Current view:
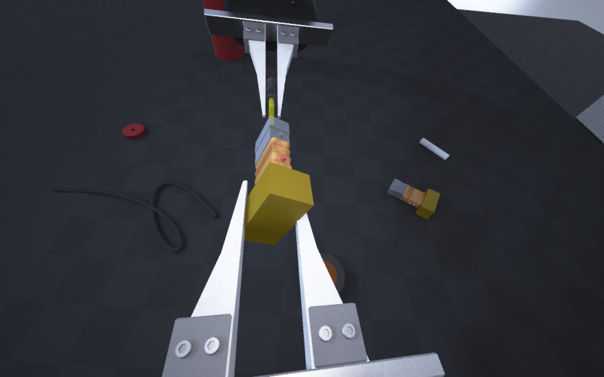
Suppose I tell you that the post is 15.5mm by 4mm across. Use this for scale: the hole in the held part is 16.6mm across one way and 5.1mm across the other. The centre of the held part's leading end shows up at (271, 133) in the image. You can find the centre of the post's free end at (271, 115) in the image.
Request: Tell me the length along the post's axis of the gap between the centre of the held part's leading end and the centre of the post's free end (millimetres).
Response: 24 mm
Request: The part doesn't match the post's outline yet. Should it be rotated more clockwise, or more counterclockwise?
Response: It should be rotated more counterclockwise.
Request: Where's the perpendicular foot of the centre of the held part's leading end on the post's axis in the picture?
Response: (271, 126)
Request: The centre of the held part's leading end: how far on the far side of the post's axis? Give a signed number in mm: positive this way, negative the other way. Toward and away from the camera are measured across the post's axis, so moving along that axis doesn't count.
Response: 5
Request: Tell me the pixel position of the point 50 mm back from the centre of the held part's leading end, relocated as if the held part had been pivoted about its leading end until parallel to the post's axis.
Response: (272, 172)
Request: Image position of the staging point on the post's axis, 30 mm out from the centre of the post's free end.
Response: (271, 130)
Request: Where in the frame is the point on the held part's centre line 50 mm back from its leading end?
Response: (272, 192)
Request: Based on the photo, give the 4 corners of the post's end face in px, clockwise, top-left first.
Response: (270, 106), (273, 106), (272, 124), (270, 124)
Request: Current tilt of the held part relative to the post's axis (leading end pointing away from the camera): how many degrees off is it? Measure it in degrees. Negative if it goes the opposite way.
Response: -15
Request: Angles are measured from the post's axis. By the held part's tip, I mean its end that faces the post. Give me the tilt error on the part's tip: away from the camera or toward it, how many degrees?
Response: Toward the camera, 15°
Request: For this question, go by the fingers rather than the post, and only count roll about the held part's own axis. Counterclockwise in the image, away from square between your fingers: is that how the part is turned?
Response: No
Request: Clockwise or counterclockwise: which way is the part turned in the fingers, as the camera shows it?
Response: clockwise
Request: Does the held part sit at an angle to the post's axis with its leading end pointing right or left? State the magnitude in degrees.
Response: 0°
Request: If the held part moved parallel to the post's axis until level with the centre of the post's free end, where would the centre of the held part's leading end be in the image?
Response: (271, 122)
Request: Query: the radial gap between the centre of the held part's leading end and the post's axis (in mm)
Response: 5 mm
